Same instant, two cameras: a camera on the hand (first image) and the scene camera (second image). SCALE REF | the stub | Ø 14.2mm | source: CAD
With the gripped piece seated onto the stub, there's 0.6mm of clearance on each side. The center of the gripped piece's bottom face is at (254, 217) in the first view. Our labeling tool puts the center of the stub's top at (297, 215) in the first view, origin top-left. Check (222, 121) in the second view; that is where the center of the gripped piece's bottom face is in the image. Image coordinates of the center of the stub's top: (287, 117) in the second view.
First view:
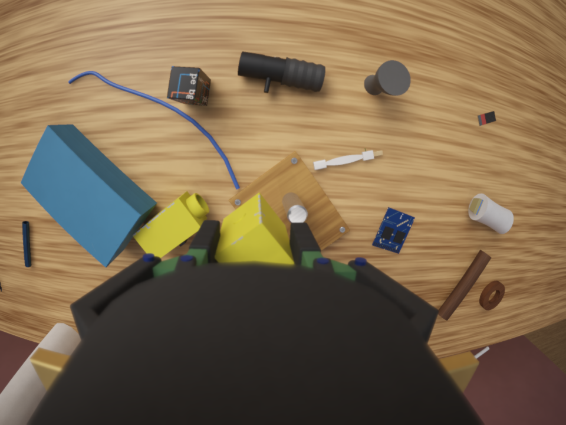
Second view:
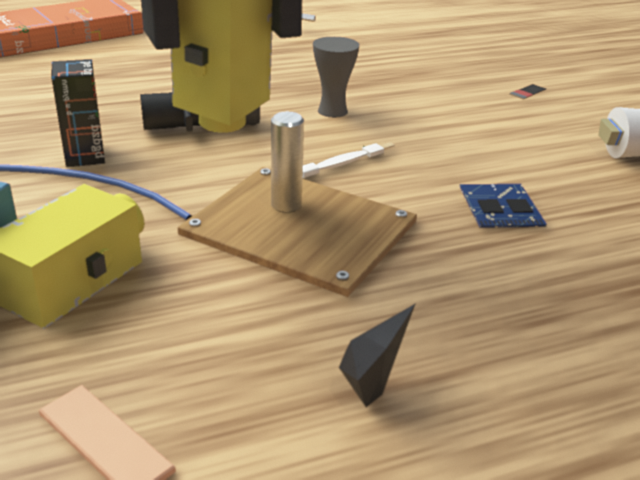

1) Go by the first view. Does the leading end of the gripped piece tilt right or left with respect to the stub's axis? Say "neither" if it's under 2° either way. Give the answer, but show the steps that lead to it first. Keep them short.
Leading end at (254, 217)
50 mm back along its center line: (255, 251)
If it were straight, that would be at (253, 246)
The difference has a component of 0.0 px left
At about 1.98 px/mm, that's 0.0 / 1.98 = 0.0 mm
Its rear end leans asin(0.0 / 50) = 0° that way
Answer: neither
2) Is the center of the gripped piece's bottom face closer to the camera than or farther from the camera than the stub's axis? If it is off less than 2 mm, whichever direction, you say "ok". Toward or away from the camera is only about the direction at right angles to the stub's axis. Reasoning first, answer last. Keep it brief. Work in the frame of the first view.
The first view: leading end at (254, 217), stub at (297, 215)
The second view: leading end at (222, 121), stub at (287, 117)
Let g be the gap along the axis, d the offset away from the first view's camera, and s the offset to the right in the first view
s ≈ -28.5 mm
In the first view it looks -10.9 mm out along the axis: 0.31 g + 0.92 d + 0.22 s = -10.9
In the second view it looks -2.5 mm out along the axis: 0.91 g - 0.34 d + 0.23 s = -2.5
Solving: g = 2.3 mm, d = -5.8 mm
Answer: Closer
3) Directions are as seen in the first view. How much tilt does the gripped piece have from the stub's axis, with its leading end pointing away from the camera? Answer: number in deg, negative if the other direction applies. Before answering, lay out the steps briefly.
If it were straight, the gripped piece would be seen about 17° from end-on
It's seen about 20° from end-on
Its rear end leans 20 - 17 = 3° farther from the camera, so its leading end points closer to the camera
Answer: -3
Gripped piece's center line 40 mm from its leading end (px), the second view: (222, 27)
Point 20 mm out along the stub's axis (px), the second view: (288, 72)
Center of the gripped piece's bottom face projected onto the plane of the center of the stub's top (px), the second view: (222, 127)
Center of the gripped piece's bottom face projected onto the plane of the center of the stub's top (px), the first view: (254, 216)
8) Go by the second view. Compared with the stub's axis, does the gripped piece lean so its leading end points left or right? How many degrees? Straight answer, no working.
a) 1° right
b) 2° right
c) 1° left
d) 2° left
d
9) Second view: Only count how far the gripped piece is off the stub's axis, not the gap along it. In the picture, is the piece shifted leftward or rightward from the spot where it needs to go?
It's shifted leftward.
